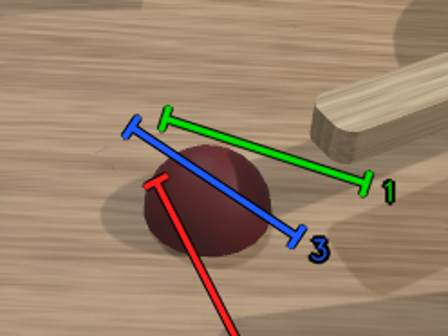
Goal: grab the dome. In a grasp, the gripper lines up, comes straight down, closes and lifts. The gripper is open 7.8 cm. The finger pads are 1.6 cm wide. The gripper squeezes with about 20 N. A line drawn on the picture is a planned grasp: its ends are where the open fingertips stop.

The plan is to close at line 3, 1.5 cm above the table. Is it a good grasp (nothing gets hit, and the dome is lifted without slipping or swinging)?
No.
